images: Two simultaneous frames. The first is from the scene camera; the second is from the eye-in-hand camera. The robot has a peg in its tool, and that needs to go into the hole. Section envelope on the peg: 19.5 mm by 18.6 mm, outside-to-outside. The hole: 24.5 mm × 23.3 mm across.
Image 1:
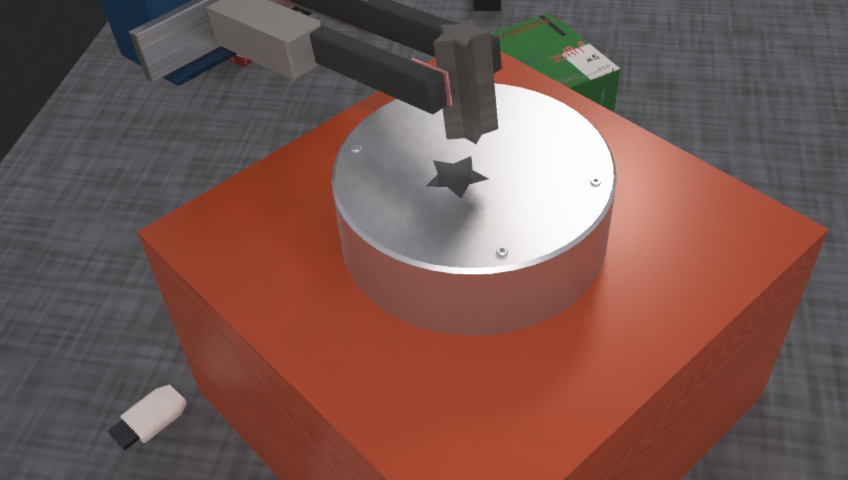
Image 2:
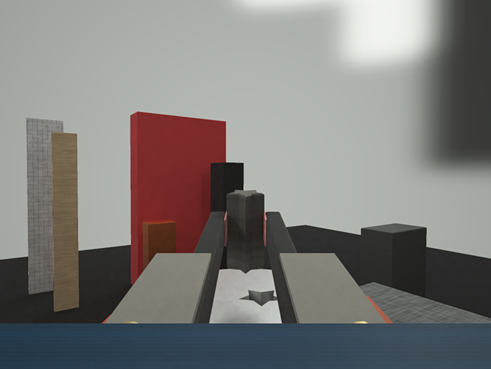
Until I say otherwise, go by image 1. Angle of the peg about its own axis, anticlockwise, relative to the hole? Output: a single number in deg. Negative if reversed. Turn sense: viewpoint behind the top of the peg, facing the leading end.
2
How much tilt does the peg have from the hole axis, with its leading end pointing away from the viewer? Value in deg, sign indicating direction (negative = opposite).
-5
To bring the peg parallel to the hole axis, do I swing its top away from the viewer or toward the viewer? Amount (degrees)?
5° toward
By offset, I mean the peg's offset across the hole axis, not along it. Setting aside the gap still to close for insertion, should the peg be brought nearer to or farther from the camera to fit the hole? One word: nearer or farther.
nearer
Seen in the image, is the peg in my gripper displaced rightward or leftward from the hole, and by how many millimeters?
Rightward, 5.9 mm
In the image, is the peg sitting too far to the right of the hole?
Yes
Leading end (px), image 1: [471, 130]
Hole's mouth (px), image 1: [456, 175]
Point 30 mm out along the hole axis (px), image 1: [454, 112]
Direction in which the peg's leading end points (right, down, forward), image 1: [0.14, 0.75, 0.65]
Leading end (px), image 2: [245, 266]
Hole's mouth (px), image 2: [261, 296]
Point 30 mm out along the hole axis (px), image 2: [261, 241]
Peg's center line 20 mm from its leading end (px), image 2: [245, 231]
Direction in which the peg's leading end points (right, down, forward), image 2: [0.00, 0.99, 0.15]
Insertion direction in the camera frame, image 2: [-0.01, 1.00, 0.03]
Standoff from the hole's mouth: 16.4 mm
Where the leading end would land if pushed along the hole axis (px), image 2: [245, 296]
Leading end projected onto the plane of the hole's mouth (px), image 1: [471, 164]
